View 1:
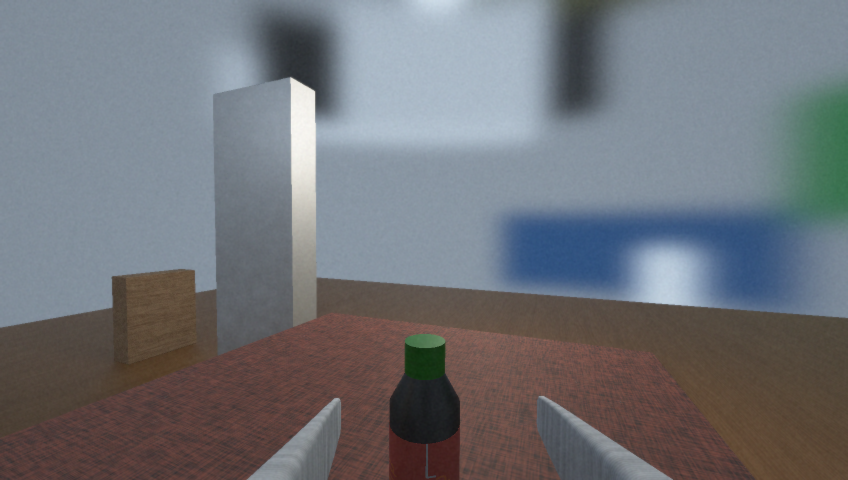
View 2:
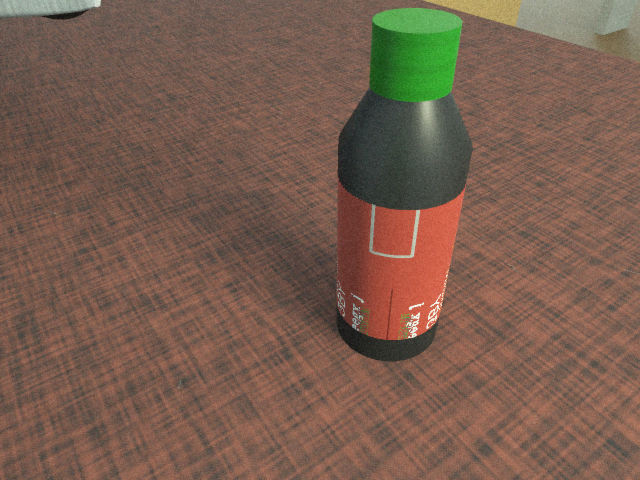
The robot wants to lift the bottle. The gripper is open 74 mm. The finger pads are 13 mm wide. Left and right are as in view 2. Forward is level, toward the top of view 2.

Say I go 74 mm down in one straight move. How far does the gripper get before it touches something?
All the way
